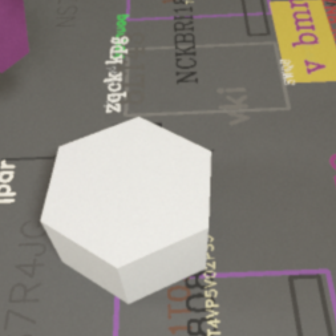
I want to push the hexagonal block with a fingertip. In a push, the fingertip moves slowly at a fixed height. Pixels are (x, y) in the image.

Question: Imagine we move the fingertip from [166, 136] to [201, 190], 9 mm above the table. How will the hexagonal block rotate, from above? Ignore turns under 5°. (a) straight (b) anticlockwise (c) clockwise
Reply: c
